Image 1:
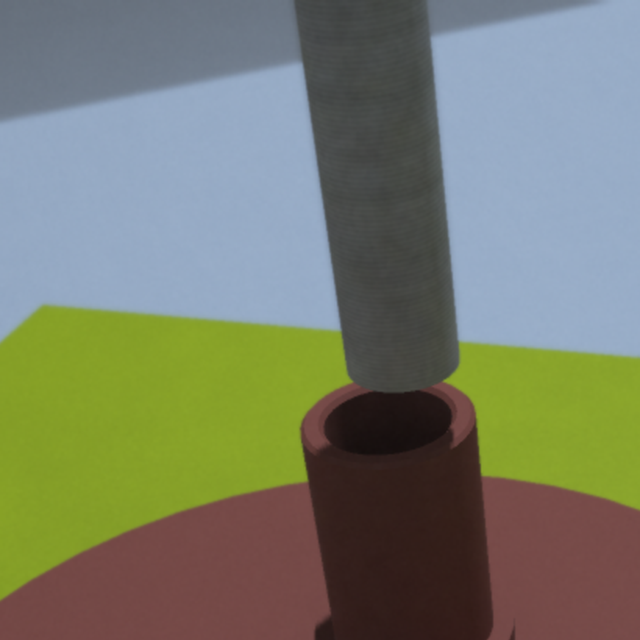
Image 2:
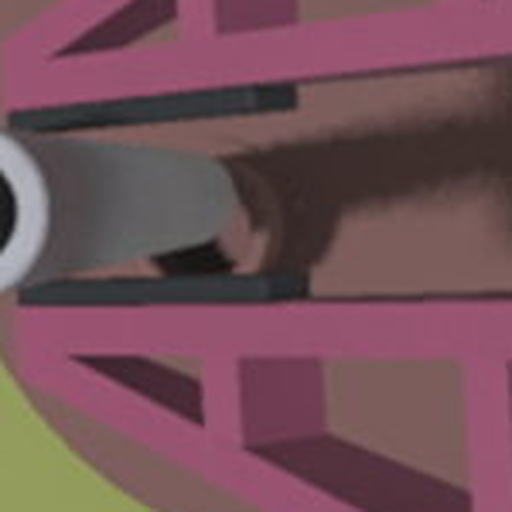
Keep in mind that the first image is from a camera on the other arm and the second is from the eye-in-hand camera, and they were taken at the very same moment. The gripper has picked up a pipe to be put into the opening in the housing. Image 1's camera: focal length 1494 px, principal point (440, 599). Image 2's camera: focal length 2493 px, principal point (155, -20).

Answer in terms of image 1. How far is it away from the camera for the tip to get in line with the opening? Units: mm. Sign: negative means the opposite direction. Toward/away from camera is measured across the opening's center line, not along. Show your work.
Tip at (403, 363), opening at (387, 417)
Gap along the axis ≈ 6.7 mm
Pushed straight in, it lands at (411, 431)
Its miss has a component of 16.9 px toward the camera
Scale that way ≈ 5.9 px/mm
Offset = 16.9 / 5.9 = 2.9 mm
Answer: 2.9
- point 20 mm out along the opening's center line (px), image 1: (359, 203)
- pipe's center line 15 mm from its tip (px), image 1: (383, 194)
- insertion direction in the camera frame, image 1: [0.09, 0.78, 0.61]
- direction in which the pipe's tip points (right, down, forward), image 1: [0.09, 0.78, 0.61]
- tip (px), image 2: (189, 197)
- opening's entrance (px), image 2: (195, 230)
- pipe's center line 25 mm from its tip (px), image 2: (162, 199)
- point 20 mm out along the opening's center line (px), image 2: (175, 233)
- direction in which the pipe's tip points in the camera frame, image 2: [0.11, 0.08, 0.99]
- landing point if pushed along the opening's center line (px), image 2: (195, 197)
